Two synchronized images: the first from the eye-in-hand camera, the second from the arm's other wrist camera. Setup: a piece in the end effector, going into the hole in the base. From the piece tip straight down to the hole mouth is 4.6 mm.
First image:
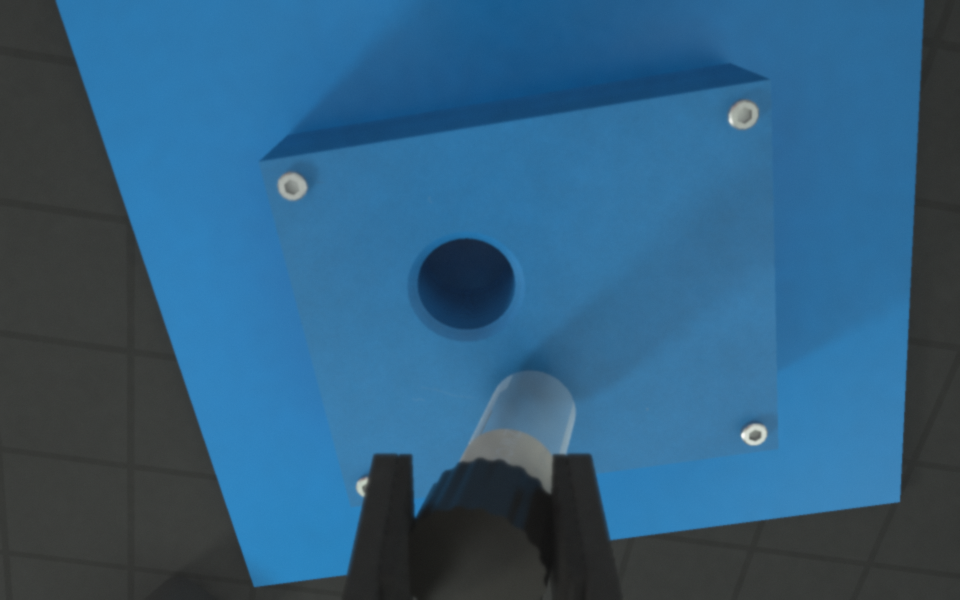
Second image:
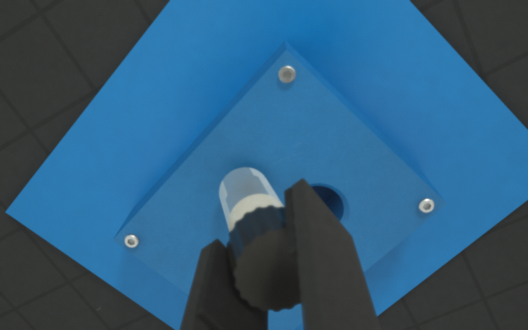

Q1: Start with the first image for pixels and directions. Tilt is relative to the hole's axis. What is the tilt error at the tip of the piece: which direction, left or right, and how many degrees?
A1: Right, 13°

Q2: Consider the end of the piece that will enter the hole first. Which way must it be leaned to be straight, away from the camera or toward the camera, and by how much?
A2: Toward the camera, 5°

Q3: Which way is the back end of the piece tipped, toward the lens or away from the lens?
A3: Toward the lens

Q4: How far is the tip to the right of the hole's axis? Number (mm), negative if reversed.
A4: 12

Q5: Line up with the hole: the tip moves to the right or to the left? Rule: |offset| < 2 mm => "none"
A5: Left

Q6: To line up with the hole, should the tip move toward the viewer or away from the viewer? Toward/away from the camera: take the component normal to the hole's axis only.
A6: Toward
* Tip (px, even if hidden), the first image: (533, 407)
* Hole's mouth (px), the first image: (466, 288)
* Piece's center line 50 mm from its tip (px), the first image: (482, 545)
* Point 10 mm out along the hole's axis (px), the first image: (465, 307)
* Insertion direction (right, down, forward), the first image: [-0.01, -0.39, 0.92]
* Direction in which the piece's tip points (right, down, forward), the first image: [0.22, -0.32, 0.92]
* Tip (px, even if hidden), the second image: (243, 190)
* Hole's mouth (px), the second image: (317, 212)
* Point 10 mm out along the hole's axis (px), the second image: (319, 226)
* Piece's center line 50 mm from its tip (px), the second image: (274, 257)
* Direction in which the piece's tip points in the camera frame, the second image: [-0.20, -0.30, 0.93]
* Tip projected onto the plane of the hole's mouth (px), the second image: (244, 185)
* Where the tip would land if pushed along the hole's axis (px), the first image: (532, 397)
